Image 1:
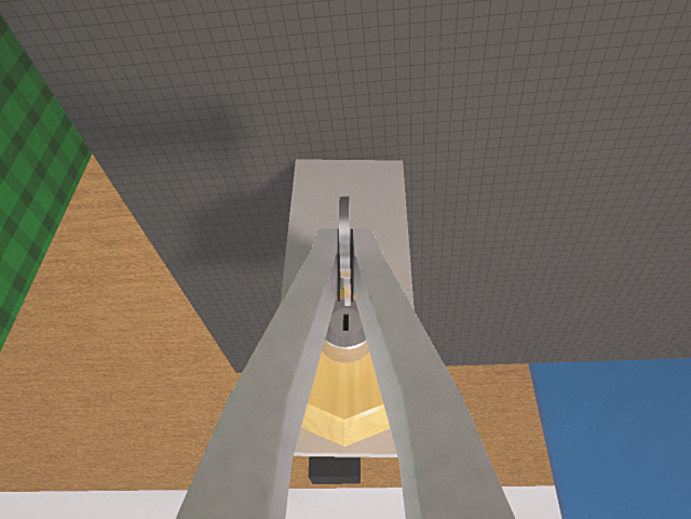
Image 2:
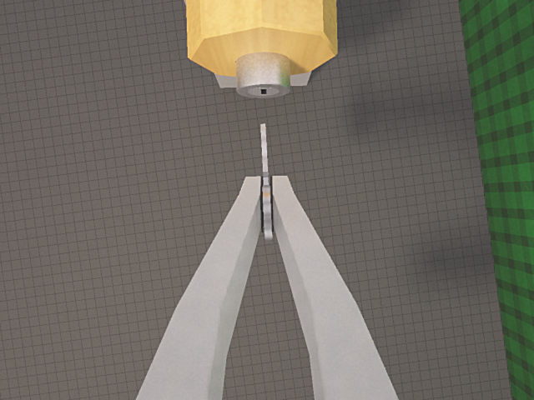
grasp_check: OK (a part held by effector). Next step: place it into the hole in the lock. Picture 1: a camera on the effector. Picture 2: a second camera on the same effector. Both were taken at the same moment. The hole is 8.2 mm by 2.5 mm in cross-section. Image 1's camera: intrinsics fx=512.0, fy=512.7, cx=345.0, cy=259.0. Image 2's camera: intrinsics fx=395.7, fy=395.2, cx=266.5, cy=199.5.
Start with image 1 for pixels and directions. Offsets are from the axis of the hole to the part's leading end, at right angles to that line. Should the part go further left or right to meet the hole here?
left
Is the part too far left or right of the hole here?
right
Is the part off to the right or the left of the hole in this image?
The right
